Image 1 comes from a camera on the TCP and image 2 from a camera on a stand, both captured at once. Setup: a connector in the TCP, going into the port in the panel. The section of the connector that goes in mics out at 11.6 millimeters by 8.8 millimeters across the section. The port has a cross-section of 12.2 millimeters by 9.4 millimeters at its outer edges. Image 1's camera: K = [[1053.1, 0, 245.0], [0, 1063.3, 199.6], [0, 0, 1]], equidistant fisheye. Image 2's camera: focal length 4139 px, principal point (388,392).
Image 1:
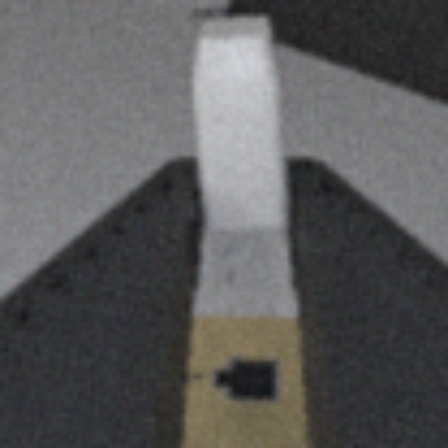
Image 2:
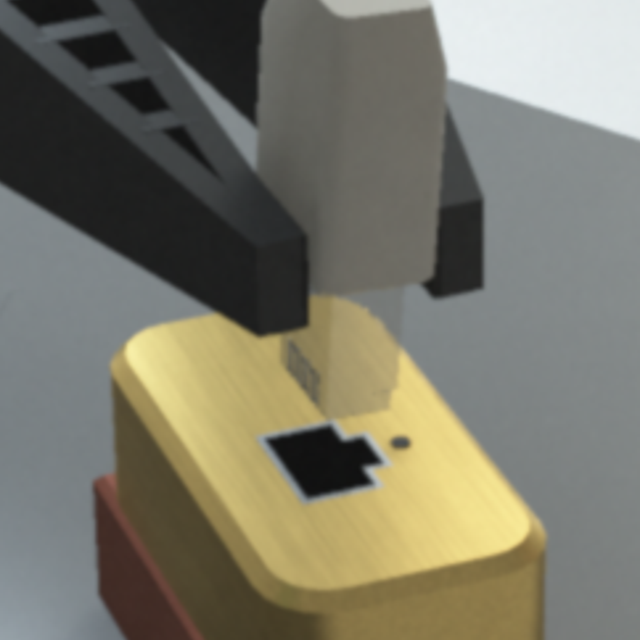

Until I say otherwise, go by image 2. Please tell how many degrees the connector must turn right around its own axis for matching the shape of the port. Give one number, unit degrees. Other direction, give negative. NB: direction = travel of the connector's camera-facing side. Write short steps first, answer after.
Across its bottom, its midline runs from (291,394) to (376,380)
Matched to the port, that would run from (291,393) to (377,381)
So it's rolled about 2° right
Answer: -2
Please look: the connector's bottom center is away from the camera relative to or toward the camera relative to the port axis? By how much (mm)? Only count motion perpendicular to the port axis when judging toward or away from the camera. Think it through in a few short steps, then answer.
Image 2: bottom at (334,387), port at (319,461)
Image 1: bottom at (253,301), port at (252,379)
Let g be the gap along the axis, d the offset away from image 2's camera, and s the offset to the right in image 2
s ≈ 1.6 mm
In image 2 it looks 7.1 mm out along the axis: 0.85 g + 0.53 d = 7.1
In image 1 it looks 12.0 mm out along the axis: 0.86 g - 0.47 d + 0.19 s = 12.0
Solving: g = 11.1 mm, d = -4.5 mm
Answer: 4.5 mm toward
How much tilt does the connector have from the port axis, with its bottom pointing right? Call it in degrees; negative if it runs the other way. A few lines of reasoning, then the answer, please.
Bottom at (334,387)
30 mm back along its center line: (350,105)
If it were straight, that would be at (330,108)
The difference has a component of 20.6 px right
At about 10.89 px/mm, that's 20.6 / 10.89 = 1.9 mm
Its back end leans asin(1.9 / 30) = 4° that way, so its bottom points left
Answer: -4
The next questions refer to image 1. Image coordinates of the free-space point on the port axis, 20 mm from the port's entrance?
(252,261)
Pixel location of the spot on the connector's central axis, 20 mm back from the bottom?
(244,178)
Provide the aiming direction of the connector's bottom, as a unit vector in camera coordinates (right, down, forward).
[0.07, 0.94, 0.35]
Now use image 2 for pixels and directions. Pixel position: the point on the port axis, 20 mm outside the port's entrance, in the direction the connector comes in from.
(316,284)
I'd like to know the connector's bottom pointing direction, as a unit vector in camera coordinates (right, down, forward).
[-0.06, 0.87, 0.50]
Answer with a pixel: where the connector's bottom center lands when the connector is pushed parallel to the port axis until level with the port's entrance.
(335,485)
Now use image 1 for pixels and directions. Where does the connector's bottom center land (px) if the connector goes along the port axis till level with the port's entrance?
(253,364)
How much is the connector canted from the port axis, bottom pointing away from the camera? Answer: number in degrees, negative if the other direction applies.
0
